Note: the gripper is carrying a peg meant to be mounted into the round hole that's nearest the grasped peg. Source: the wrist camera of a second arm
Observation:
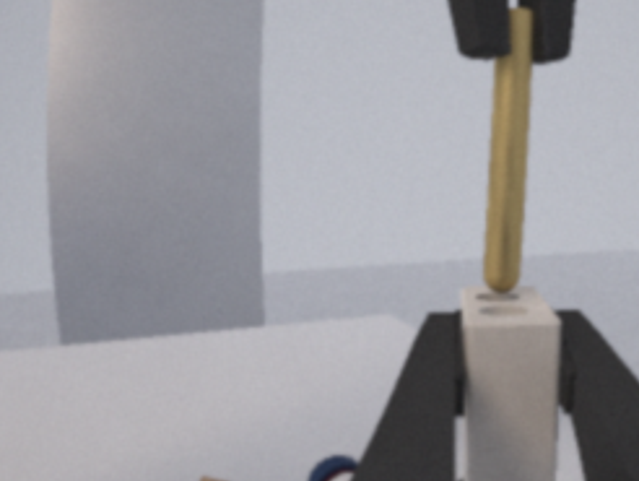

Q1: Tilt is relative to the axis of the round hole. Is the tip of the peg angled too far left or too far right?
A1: Too far left
